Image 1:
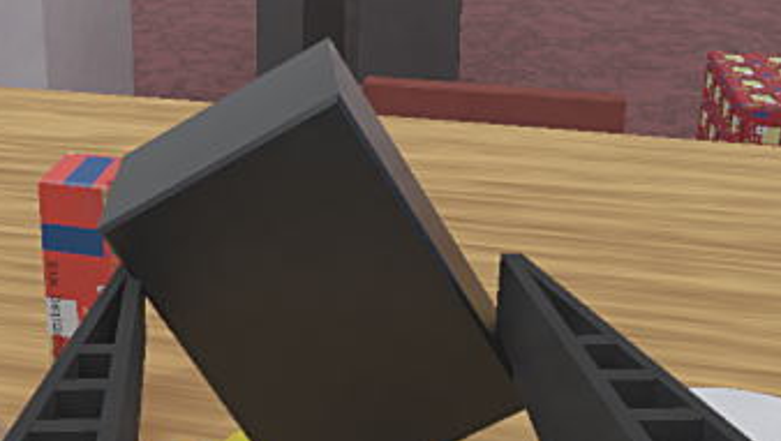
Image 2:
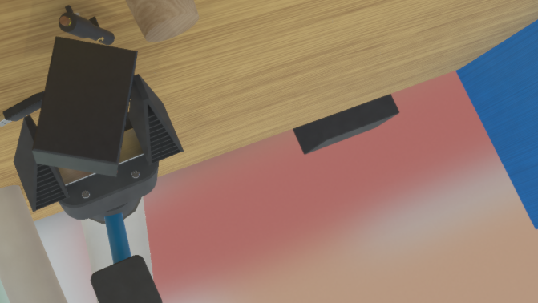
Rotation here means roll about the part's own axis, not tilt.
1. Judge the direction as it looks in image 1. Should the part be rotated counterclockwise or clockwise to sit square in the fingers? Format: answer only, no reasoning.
clockwise

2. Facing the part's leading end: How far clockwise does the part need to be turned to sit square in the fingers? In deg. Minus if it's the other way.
-32
